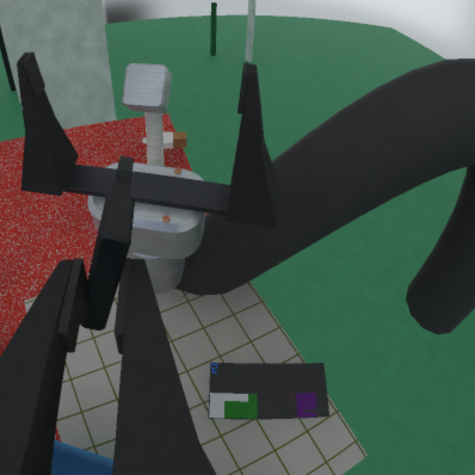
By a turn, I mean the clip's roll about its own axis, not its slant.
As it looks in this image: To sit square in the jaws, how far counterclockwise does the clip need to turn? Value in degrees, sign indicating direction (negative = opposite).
17.1

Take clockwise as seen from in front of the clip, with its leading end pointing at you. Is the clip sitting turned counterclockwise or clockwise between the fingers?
Counterclockwise

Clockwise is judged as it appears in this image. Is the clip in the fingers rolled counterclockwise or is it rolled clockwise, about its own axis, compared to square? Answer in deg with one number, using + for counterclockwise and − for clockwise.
-17.1

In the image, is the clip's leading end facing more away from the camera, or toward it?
Away
